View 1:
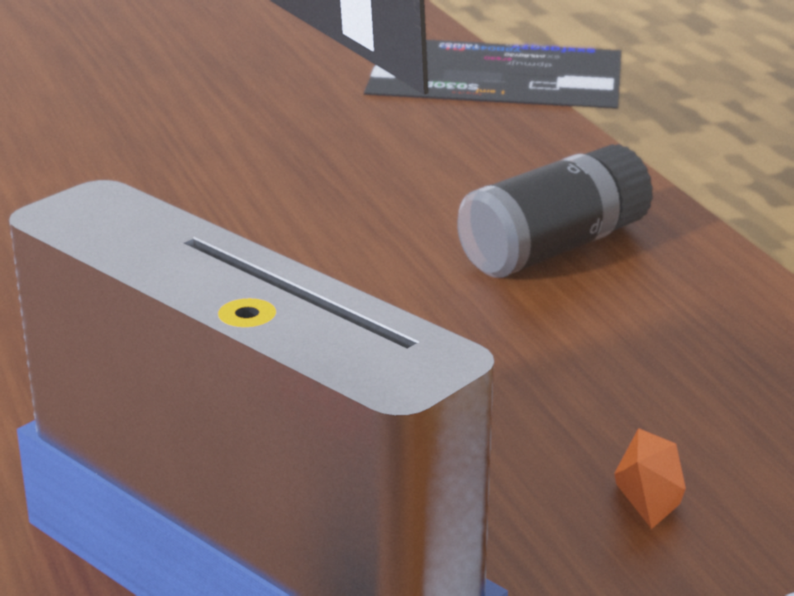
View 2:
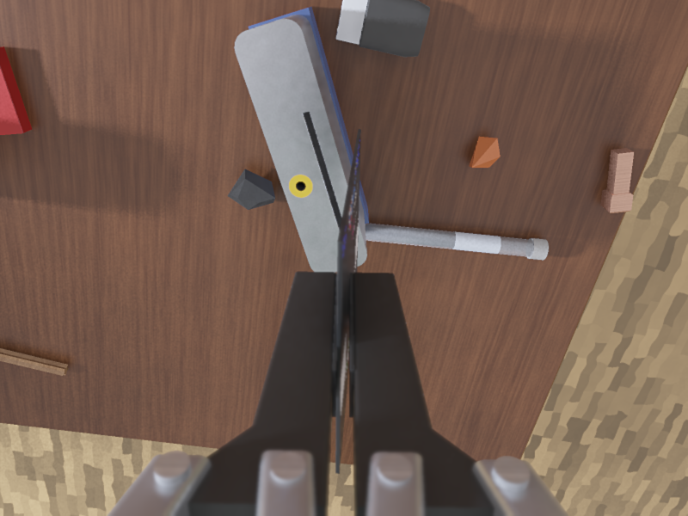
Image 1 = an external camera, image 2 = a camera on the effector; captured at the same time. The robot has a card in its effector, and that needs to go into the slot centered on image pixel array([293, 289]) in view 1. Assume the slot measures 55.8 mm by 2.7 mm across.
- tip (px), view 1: (340, 42)
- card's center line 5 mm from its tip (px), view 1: (338, 14)
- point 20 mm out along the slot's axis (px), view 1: (290, 185)
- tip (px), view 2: (357, 209)
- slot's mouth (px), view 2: (326, 179)
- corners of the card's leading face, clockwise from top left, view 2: (358, 133), (361, 133), (357, 277), (354, 277)
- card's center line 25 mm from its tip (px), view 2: (353, 240)
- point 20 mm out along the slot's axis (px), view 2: (324, 195)
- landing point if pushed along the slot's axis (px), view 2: (355, 172)
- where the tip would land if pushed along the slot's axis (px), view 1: (344, 265)

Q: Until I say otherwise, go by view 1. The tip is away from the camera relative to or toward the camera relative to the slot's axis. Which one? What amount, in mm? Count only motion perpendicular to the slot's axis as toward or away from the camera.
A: away, 8 mm

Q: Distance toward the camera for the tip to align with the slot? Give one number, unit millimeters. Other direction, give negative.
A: 8

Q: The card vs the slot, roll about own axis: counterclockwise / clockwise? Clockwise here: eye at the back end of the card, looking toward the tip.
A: clockwise

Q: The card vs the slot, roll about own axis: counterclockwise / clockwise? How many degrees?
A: clockwise, 17°

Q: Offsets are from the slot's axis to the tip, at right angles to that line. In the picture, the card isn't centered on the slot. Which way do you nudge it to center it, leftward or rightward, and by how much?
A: Leftward, 9 mm

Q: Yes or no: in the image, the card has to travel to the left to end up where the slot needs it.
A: Yes

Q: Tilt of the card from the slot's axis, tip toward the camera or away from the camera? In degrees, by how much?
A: away, 1°

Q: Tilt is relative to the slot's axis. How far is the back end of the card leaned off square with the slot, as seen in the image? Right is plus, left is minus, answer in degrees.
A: -3°

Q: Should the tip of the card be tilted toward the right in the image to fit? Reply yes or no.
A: no

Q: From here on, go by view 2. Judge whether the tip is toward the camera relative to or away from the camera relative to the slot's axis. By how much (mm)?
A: toward, 3 mm

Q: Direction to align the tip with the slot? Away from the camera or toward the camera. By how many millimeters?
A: away, 3 mm

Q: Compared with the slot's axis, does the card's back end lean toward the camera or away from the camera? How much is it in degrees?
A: 0°

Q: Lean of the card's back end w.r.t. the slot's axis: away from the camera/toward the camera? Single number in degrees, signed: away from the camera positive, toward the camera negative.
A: 0
